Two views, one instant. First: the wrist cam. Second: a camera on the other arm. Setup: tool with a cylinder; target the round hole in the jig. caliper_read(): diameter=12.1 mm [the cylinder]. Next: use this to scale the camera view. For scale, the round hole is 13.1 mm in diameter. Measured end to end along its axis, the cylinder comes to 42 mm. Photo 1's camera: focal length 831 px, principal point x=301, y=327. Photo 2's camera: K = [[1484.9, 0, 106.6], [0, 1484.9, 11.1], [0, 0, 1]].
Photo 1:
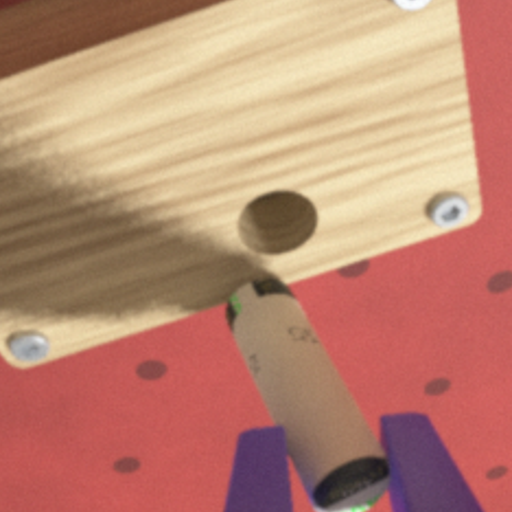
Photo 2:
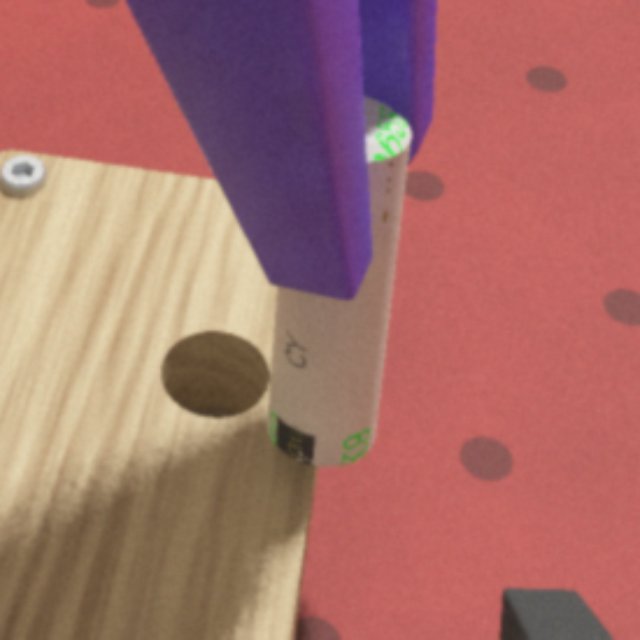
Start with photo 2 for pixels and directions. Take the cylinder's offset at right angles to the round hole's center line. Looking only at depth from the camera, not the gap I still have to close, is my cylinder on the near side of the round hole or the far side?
It's on the near side.
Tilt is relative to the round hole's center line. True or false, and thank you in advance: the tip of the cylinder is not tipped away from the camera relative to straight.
True
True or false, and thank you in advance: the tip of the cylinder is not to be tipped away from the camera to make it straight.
False
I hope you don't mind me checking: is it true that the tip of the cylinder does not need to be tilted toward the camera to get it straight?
Yes
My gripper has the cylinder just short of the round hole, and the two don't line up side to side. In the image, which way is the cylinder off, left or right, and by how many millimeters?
Right, 12.5 mm
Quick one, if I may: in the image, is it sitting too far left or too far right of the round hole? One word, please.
right
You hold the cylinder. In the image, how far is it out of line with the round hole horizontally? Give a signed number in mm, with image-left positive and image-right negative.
-12.5 mm
